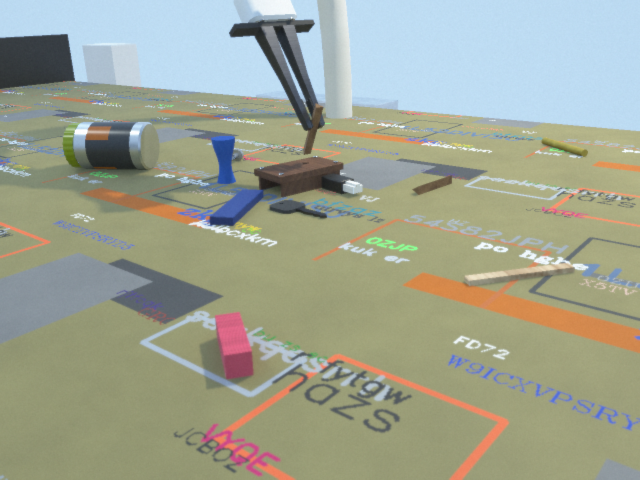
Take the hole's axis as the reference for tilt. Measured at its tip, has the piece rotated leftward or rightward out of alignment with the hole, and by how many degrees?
Leftward, 15°
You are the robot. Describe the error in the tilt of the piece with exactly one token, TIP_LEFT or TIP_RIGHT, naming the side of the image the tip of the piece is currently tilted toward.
TIP_LEFT
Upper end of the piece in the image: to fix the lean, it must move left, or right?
left
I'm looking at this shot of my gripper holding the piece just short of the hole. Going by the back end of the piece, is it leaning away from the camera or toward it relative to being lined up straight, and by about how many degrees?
Toward the camera, 20°
